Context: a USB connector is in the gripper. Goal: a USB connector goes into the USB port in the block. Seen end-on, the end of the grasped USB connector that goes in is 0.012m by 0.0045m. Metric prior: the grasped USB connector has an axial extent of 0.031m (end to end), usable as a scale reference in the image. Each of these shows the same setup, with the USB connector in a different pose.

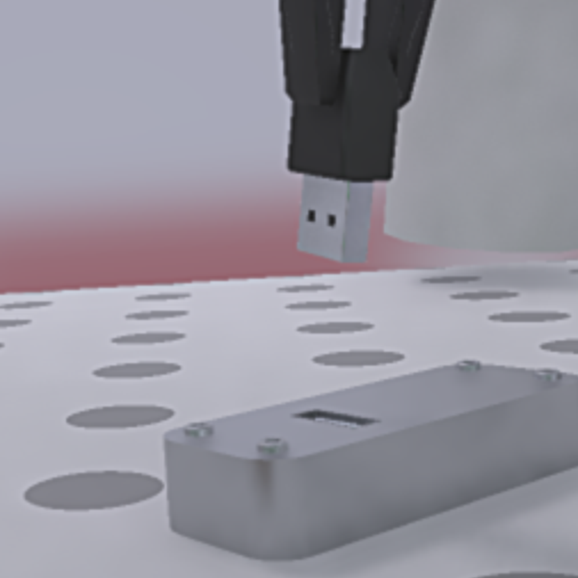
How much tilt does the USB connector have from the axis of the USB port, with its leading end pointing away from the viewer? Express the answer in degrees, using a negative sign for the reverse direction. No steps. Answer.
3.0
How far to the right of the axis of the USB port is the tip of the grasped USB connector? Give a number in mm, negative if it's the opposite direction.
1
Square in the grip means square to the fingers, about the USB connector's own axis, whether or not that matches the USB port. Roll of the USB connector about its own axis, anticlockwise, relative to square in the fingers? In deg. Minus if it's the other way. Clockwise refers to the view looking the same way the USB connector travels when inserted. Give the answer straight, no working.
0.0

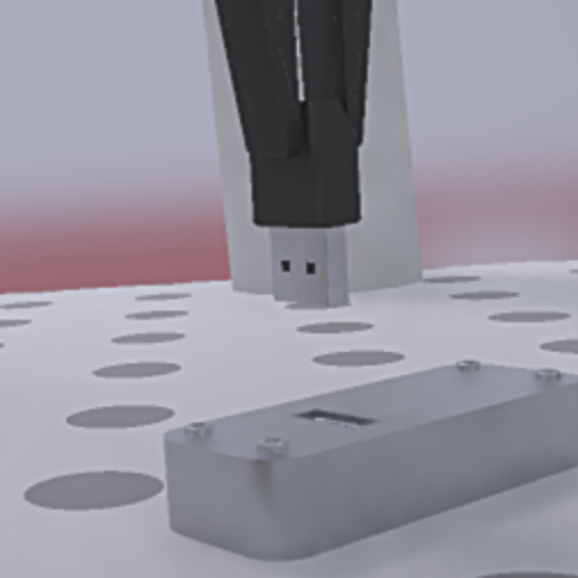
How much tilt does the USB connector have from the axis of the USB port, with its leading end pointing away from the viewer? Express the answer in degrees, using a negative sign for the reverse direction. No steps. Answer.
1.9
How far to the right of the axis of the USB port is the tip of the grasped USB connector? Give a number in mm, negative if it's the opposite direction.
-2
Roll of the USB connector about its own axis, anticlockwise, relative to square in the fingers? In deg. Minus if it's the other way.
0.0

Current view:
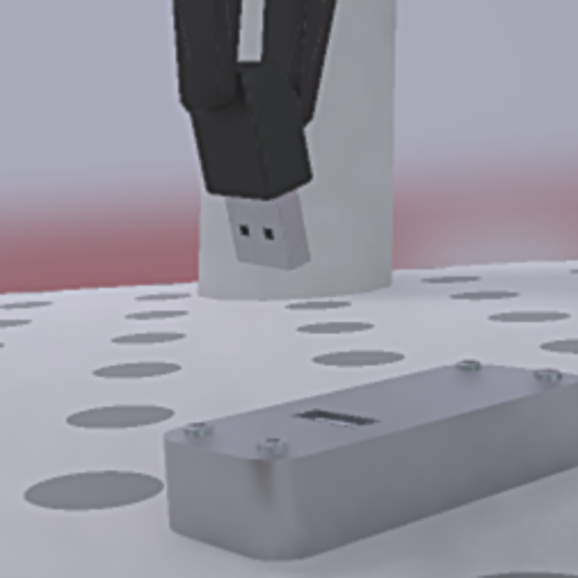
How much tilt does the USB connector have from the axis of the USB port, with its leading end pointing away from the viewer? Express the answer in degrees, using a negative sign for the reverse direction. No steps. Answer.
14.6
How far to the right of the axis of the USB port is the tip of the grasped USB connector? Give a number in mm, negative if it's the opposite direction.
-7
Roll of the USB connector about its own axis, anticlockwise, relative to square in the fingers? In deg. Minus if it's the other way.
2.6

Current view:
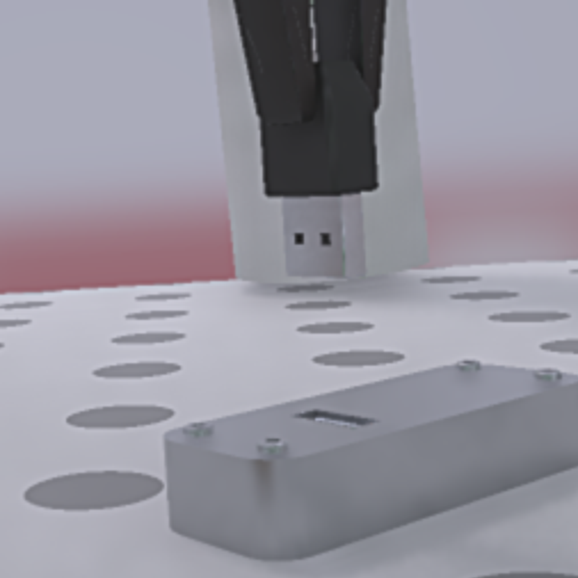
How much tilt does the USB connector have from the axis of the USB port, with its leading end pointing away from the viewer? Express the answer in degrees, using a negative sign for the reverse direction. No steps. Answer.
0.0
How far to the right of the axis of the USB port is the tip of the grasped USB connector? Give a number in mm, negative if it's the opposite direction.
0
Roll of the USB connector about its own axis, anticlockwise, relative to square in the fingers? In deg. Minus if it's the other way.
0.0

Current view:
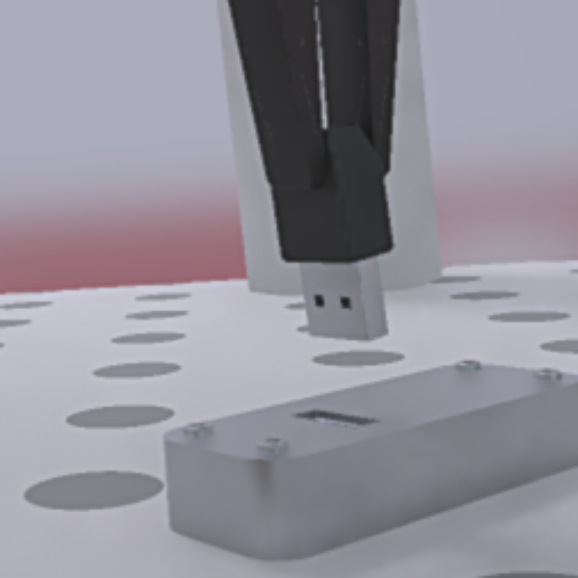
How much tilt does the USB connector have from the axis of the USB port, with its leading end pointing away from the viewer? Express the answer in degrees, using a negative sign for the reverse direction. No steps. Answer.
4.3
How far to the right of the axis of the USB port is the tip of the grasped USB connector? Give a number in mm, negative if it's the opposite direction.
3
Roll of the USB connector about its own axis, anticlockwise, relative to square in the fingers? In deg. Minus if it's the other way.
0.0

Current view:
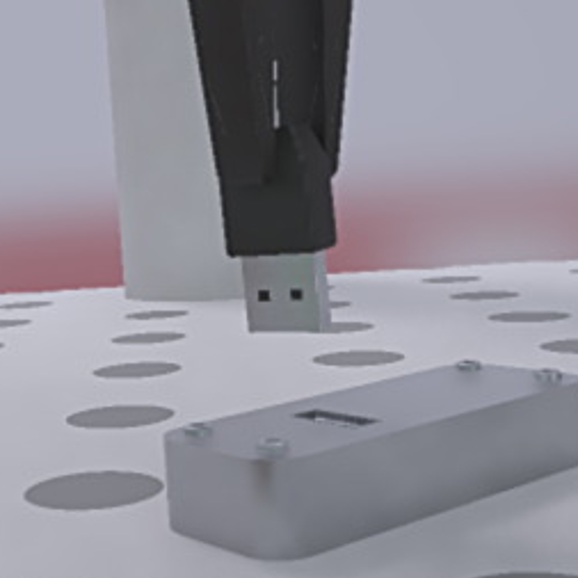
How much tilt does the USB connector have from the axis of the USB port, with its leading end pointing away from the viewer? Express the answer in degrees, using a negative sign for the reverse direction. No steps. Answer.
1.0
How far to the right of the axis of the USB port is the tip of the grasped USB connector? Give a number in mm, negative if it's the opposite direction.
-6
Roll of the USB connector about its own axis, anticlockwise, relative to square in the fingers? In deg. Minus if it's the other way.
15.0

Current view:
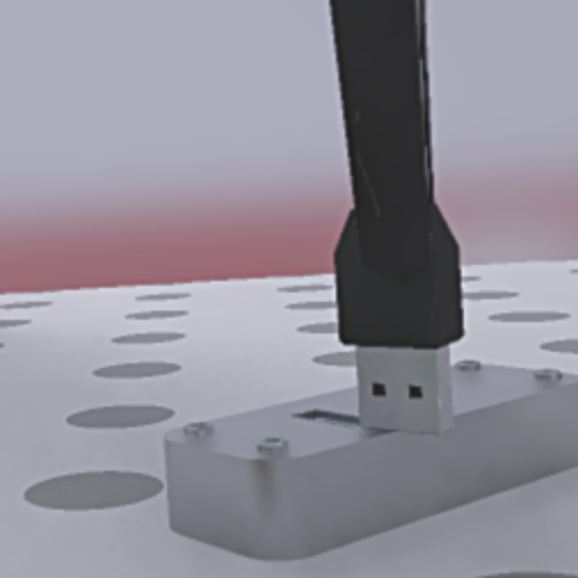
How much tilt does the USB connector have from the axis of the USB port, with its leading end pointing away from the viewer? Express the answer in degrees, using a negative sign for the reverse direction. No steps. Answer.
0.0
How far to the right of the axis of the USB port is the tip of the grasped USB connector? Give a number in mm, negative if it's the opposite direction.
10
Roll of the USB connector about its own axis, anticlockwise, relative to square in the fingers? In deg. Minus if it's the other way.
-20.9
